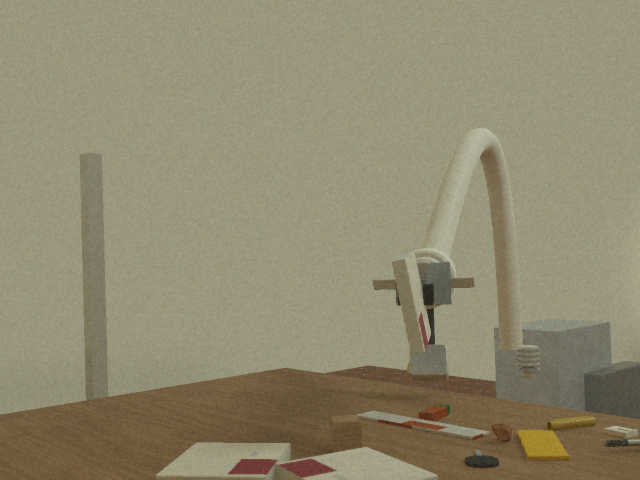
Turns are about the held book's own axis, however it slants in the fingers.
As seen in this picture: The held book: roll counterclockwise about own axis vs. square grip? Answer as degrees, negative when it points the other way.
9
